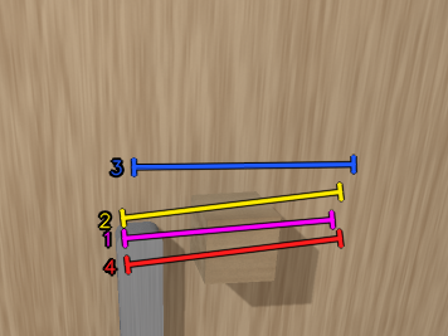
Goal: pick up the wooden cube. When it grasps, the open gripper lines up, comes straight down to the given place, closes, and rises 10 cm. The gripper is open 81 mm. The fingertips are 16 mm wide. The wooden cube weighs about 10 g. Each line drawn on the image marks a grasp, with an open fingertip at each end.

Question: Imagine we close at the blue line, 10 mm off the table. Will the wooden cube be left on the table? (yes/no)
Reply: yes
